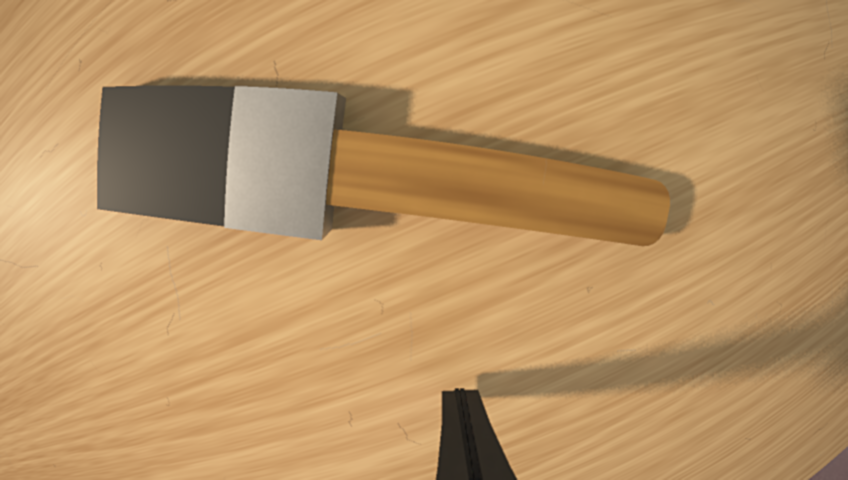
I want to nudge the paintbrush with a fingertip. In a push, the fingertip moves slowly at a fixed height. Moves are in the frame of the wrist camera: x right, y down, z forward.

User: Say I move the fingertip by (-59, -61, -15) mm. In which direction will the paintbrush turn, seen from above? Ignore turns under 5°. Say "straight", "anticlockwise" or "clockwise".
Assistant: clockwise

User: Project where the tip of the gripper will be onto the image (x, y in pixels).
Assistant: (234, 183)
